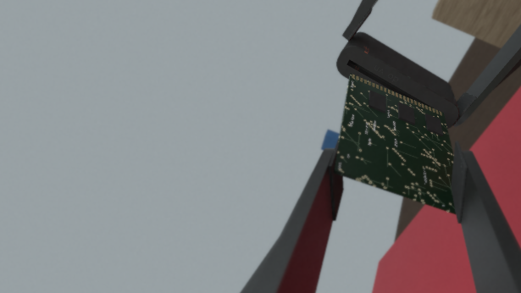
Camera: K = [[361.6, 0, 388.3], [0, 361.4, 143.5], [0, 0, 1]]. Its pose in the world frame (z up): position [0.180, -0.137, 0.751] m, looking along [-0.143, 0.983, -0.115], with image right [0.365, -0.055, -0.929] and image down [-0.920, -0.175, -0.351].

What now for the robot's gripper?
Swing the grasped component's back end 3 deg left and 10 deg closer to the camera, pivoting on its leading end. Twist it 4 deg clockwise, as seen from its back end. Move the grasped component 3.4 mm left and 1.2 mm farther from the camera. Then guide it straight in.
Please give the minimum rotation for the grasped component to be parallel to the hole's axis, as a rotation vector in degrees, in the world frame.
[-6, 2, 9]
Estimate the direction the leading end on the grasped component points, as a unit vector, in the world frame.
[0.44, 0.89, 0.13]
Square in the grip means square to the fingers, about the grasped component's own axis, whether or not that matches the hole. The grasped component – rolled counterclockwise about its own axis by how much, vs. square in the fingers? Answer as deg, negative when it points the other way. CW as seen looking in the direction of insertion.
-26
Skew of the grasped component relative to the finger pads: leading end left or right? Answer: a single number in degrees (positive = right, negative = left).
-2
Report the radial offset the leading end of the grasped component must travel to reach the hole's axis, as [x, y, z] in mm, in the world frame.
[-2.1, 0.6, 2.9]
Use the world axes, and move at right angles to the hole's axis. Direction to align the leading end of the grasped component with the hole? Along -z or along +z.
+z
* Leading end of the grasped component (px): (398, 94)
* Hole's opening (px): (391, 87)
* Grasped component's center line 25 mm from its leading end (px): (399, 124)
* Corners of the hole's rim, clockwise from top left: (349, 59), (435, 108), (432, 113), (346, 64)
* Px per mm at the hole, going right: 1.9
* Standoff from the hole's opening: 14.1 mm
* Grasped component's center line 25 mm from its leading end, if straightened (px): (397, 115)
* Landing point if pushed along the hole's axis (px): (398, 85)
